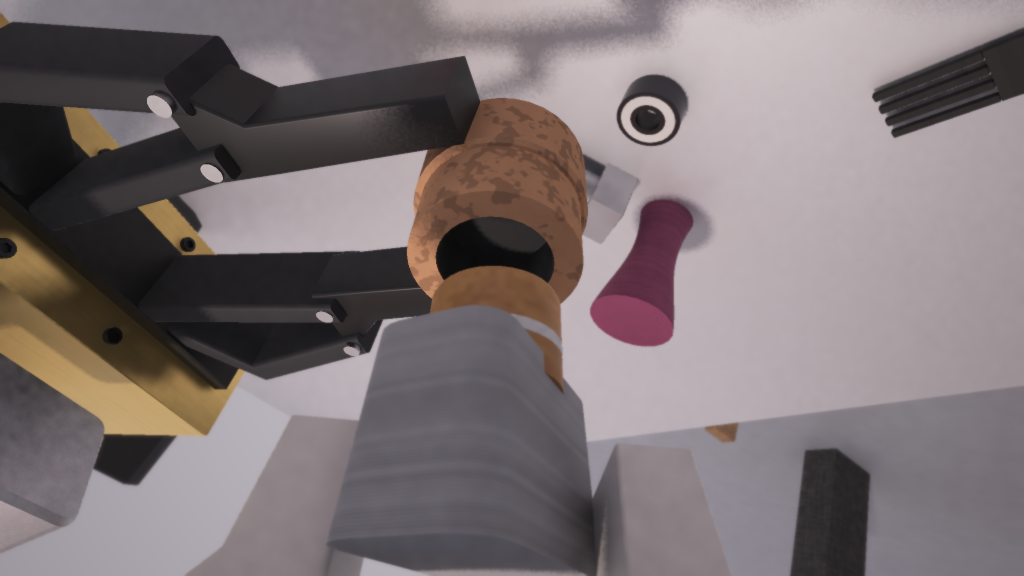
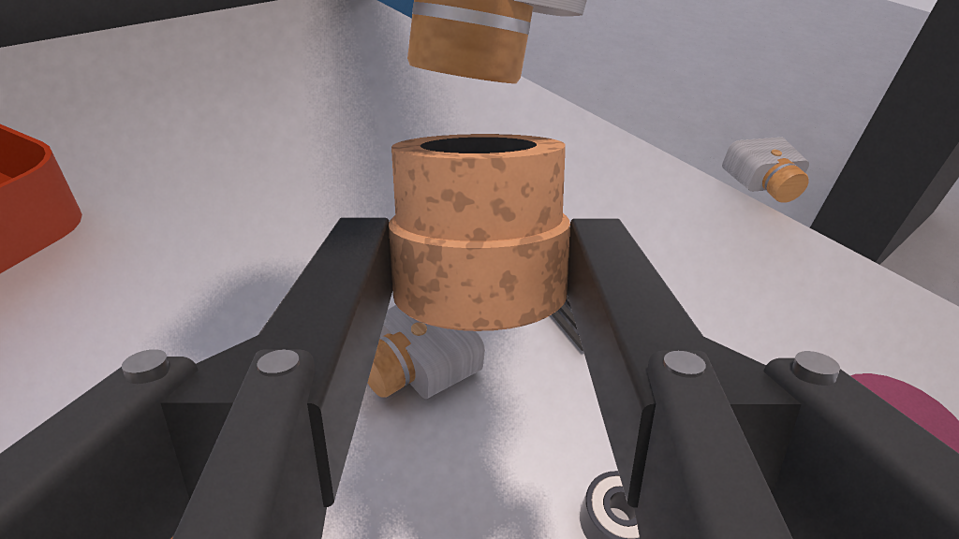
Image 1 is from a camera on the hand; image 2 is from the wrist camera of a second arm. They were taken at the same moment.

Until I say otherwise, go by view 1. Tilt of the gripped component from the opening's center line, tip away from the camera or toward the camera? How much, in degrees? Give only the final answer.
Toward, 10 degrees
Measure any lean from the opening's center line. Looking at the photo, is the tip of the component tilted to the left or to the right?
To the left.
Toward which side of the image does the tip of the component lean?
Left
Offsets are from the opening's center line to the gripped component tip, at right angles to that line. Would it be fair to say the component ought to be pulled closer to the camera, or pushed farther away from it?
pushed
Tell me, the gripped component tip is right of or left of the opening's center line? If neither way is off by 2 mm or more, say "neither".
neither
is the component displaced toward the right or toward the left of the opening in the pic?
toward the right
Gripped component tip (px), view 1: [496, 302]
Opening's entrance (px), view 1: [494, 264]
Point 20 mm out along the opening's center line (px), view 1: [485, 348]
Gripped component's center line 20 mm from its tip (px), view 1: [490, 417]
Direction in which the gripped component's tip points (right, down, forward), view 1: [0.03, -0.82, 0.57]
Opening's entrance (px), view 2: [478, 144]
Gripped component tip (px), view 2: [463, 73]
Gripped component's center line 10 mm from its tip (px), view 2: [471, 16]
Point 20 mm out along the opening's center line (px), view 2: [477, 31]
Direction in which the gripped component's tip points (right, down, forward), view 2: [-0.16, 0.92, 0.35]
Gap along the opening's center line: 13 mm
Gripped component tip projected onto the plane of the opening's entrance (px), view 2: [464, 143]
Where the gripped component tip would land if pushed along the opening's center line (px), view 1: [501, 251]
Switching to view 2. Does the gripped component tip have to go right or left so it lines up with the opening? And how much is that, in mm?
Right, 3 mm
